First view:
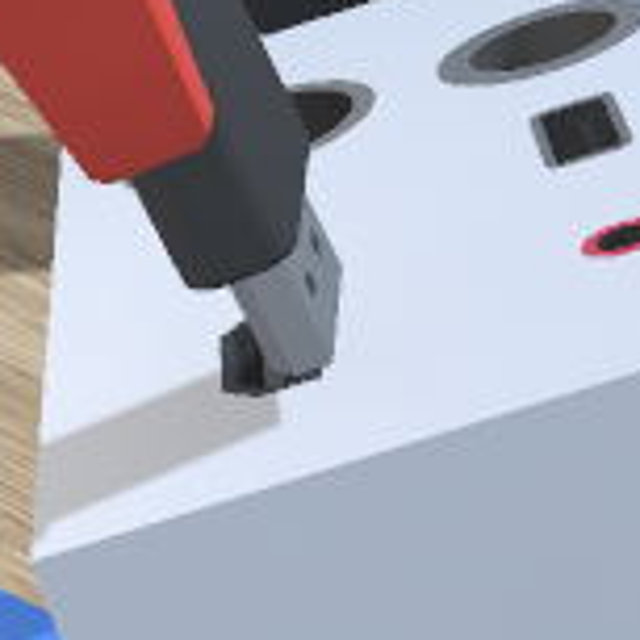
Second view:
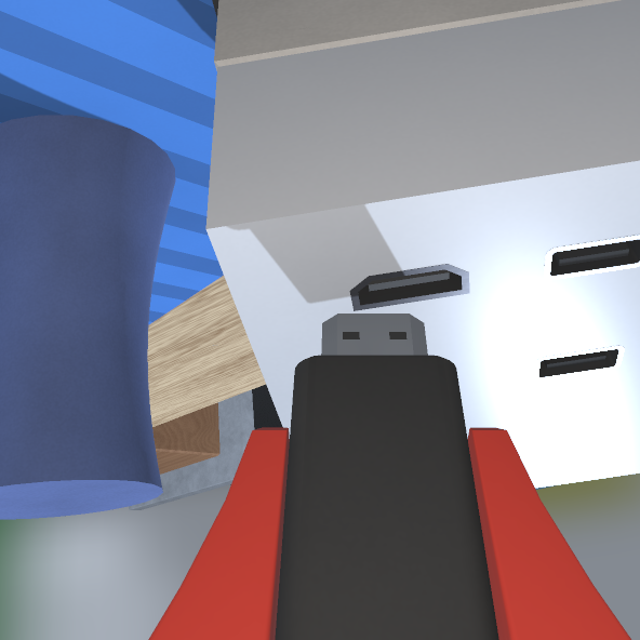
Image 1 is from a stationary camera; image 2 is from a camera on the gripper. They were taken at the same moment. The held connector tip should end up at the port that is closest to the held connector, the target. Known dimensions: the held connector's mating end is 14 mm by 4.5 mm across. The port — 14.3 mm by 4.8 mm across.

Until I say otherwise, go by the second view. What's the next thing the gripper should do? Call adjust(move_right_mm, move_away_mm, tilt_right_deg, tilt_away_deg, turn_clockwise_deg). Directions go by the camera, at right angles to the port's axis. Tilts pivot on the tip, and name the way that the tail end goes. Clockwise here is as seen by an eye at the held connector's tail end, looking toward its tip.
adjust(5.8, -3.4, 4, 7, -8)
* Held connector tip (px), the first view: (309, 327)
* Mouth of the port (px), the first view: (269, 350)
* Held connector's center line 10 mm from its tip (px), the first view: (245, 203)
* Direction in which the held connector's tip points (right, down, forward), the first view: [0.42, 0.80, 0.43]
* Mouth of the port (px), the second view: (409, 286)
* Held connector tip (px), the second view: (373, 323)
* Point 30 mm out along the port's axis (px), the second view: (452, 498)
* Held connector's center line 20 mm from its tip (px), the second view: (378, 448)
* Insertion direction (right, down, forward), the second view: [-0.09, -0.70, 0.71]
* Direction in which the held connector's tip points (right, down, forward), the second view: [0.00, -0.62, 0.79]
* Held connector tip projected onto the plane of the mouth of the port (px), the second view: (370, 308)
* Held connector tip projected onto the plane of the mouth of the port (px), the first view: (321, 364)
